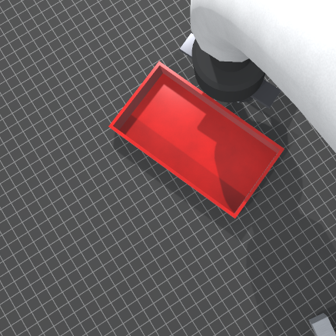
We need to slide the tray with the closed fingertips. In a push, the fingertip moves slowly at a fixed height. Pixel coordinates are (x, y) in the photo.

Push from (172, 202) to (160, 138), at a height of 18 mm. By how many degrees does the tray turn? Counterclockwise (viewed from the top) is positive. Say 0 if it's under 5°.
-20
